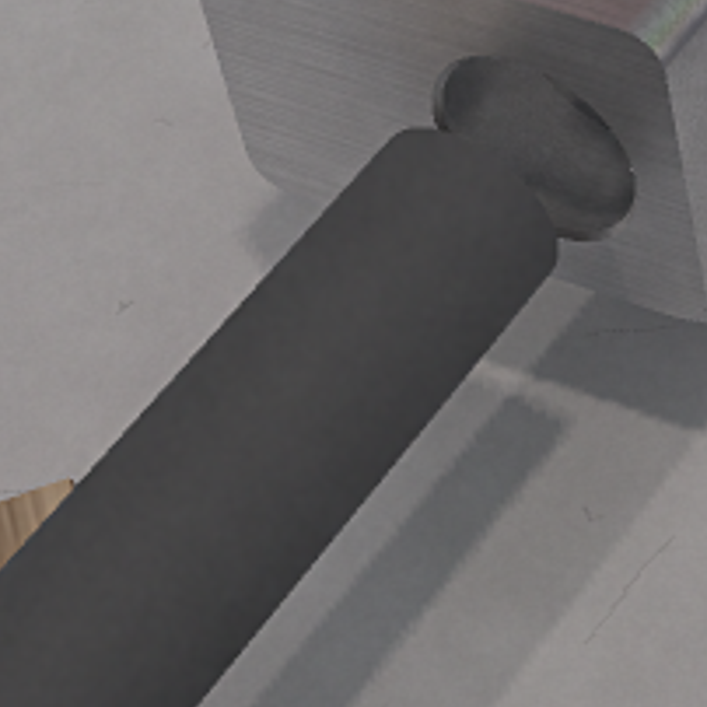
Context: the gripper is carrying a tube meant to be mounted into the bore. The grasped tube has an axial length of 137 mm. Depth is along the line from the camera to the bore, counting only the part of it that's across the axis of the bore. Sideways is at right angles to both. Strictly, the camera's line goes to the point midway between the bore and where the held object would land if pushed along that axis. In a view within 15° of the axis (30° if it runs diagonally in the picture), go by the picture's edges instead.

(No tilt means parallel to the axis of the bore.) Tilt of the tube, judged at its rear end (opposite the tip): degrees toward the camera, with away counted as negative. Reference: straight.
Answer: -1.8°

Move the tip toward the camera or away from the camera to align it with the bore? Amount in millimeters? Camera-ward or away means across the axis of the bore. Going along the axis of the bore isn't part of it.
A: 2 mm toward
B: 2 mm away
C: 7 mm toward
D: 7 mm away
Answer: C

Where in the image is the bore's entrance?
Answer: [533, 150]

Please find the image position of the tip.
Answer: [469, 207]

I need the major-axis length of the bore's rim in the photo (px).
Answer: 226 px

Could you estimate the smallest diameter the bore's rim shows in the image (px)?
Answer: 128 px

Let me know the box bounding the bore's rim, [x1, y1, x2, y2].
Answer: [438, 61, 631, 236]

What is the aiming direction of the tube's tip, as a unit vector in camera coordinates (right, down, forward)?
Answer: [0.44, -0.62, 0.66]

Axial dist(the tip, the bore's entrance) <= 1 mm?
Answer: No

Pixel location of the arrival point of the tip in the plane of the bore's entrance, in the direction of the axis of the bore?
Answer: [505, 166]

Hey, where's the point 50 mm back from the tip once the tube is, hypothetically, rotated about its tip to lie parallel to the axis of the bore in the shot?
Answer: [239, 473]
